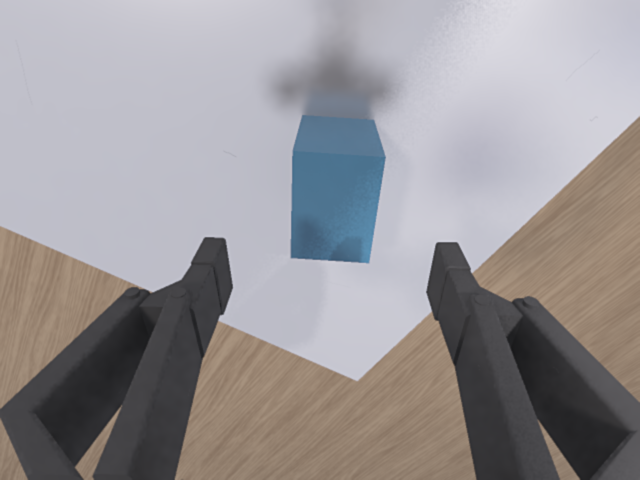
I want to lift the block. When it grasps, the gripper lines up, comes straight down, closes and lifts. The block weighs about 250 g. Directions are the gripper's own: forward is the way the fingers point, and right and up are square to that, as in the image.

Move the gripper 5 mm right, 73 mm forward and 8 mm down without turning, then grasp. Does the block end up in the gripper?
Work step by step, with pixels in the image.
Open fingertips: [267, 202] and [409, 204]
Their height above the table: 78 mm
Way in: clear.
Between the pads: nothing. They close 3 mm short of it.
Answer: No

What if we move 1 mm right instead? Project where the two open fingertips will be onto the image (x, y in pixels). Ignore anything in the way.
[233, 264] and [433, 268]

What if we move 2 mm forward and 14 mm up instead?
[227, 232] and [434, 236]

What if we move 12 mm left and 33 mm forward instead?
[221, 223] and [390, 226]

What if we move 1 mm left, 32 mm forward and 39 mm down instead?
[251, 286] and [404, 290]
